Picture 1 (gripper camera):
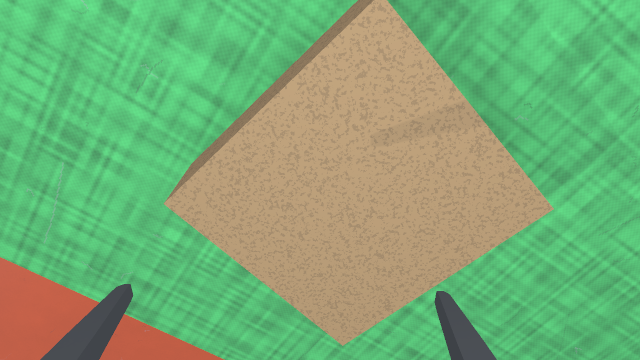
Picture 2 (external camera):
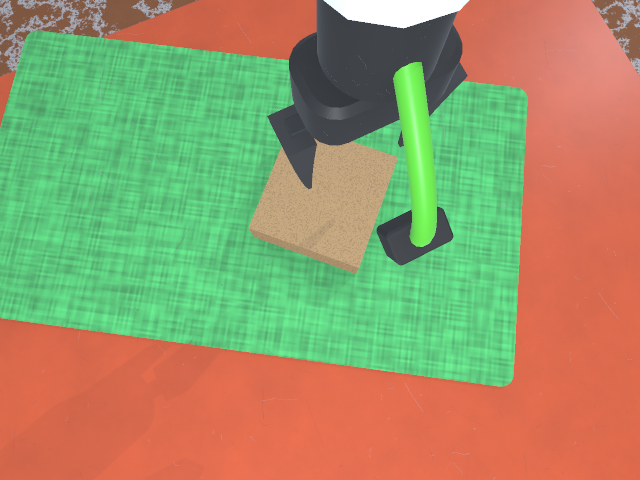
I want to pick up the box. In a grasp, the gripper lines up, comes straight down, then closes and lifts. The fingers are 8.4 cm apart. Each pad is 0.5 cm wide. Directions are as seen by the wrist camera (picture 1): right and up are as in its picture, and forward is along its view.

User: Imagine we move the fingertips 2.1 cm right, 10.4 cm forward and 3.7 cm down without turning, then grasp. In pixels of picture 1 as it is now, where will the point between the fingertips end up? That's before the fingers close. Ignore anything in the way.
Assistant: (340, 309)

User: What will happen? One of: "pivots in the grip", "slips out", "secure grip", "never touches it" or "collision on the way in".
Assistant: slips out
